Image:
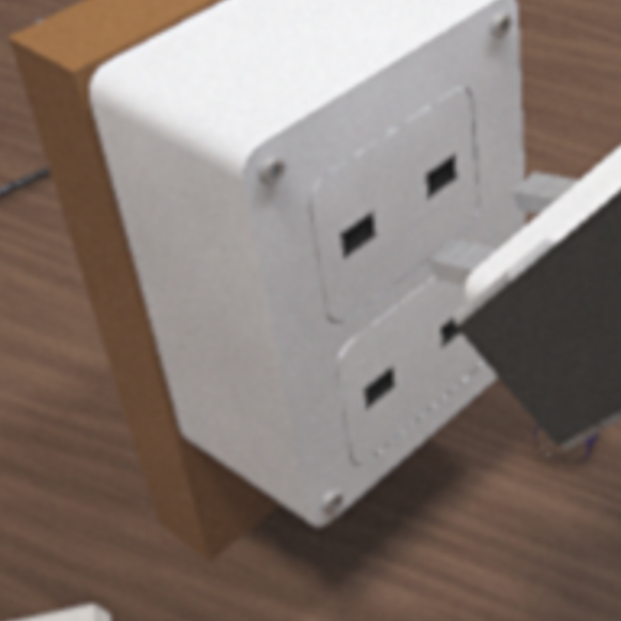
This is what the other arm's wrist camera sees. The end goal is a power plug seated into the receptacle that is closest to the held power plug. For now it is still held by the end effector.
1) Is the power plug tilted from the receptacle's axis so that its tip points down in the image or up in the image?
down

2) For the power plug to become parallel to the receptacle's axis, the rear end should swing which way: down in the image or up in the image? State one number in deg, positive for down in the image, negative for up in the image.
10

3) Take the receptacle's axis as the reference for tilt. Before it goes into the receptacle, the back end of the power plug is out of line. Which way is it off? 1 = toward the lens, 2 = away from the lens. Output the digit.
1

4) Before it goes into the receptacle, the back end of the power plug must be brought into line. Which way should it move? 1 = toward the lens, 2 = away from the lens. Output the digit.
2

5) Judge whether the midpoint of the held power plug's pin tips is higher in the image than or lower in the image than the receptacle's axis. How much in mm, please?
higher, 3.7 mm

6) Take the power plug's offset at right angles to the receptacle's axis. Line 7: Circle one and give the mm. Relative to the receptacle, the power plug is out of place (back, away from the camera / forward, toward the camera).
Forward, toward the camera, 4.7 mm

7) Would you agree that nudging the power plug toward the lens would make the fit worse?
Yes

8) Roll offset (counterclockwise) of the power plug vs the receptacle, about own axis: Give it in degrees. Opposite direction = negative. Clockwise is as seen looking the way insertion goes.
2
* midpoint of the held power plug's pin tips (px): (484, 223)
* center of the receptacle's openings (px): (401, 204)
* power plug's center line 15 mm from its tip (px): (548, 237)
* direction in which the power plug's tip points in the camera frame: [-0.76, -0.18, 0.63]
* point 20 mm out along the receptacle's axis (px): (483, 247)
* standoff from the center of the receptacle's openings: 20.8 mm
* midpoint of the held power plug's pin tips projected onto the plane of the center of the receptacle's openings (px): (396, 179)
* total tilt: 16°
